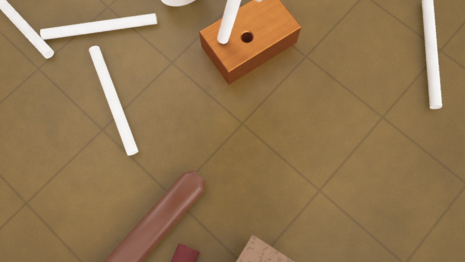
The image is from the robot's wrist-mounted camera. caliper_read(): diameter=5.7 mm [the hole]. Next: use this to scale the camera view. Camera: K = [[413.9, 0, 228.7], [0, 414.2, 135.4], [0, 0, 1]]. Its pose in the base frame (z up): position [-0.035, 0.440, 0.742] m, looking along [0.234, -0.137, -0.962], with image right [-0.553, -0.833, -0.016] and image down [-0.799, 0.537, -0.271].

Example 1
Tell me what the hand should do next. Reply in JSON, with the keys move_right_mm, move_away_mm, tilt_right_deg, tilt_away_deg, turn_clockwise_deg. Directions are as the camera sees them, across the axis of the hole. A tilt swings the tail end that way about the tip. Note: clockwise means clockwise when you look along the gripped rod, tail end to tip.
{"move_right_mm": 11.6, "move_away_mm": 1.6, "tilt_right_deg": -10, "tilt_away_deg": -1, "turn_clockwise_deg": 0}
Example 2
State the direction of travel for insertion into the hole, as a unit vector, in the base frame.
[0.00, 0.00, -1.00]
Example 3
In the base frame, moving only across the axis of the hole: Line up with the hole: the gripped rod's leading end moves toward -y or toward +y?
-y
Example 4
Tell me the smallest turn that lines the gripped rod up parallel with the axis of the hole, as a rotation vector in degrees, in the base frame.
[-9, 5, 0]
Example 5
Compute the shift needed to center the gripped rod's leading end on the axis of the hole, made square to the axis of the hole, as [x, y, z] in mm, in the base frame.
[-5.0, -10.6, 0.0]
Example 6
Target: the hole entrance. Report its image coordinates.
(247, 36)
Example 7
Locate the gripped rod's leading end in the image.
(222, 38)
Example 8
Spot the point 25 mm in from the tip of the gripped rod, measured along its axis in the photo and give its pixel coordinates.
(231, 8)
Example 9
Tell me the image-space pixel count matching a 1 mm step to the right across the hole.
2.1
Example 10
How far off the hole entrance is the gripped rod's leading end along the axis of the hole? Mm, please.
1.5 mm
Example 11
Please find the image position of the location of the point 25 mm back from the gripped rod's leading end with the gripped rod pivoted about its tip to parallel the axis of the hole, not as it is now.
(220, 8)
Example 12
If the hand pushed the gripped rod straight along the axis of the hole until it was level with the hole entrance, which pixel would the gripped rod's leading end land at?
(222, 40)
